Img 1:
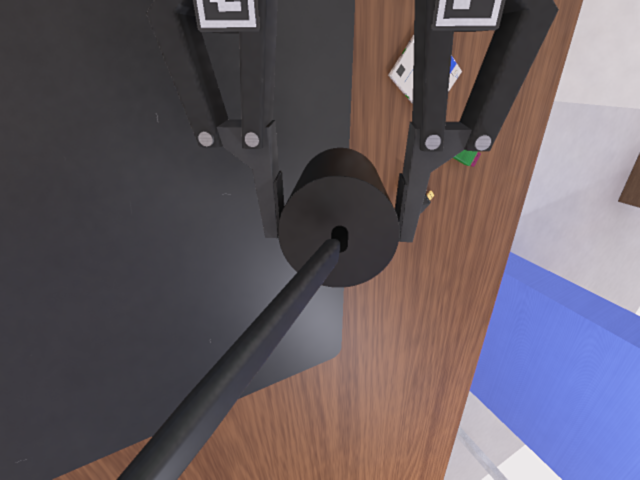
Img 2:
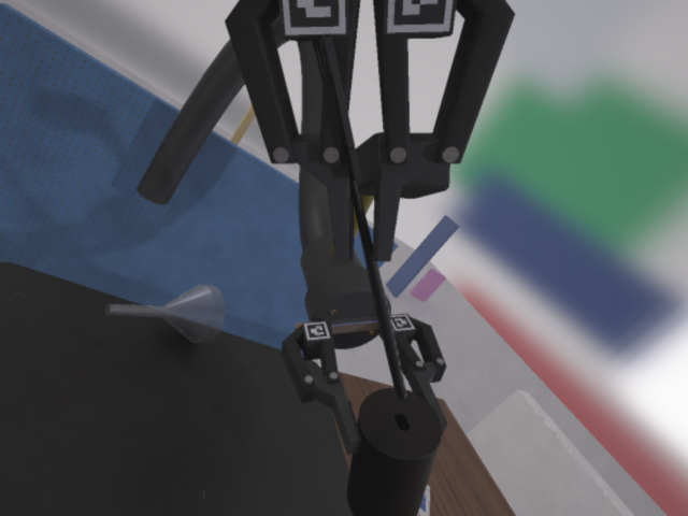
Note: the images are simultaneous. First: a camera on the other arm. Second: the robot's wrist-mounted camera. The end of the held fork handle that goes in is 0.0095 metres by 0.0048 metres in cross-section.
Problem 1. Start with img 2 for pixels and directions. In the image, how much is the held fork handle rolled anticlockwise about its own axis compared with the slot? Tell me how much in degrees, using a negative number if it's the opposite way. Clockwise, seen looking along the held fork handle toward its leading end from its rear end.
-1
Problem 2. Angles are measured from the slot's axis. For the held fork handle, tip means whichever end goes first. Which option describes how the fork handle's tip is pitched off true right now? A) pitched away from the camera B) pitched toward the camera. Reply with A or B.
A
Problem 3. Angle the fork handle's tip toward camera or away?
toward
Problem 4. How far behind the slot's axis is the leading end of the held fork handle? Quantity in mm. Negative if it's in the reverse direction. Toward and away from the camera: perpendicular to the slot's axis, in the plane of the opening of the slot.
+3
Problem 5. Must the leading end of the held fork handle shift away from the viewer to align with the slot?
no
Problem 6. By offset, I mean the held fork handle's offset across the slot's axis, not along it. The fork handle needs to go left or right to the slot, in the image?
Right
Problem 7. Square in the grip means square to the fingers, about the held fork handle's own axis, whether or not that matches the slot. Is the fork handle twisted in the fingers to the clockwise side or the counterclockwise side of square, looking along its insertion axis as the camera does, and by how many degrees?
the counterclockwise side, 18 degrees
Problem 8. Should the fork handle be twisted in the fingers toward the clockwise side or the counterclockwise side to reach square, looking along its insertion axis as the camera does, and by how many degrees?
the clockwise side, 18 degrees
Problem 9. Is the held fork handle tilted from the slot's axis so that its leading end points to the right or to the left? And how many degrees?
14 deg right
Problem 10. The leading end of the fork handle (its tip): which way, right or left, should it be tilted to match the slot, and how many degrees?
Left, 14°
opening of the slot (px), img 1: (339,239)
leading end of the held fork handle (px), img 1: (335,247)
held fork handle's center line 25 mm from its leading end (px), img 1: (300,290)
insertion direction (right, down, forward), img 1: [0.06, -0.41, 0.91]
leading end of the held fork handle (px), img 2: (401,395)
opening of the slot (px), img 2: (401,421)
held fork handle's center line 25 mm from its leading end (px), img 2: (394,364)
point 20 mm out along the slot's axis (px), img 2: (408,394)
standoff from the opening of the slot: 15 mm
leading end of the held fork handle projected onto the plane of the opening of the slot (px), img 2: (396,415)
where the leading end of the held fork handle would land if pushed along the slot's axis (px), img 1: (336,229)
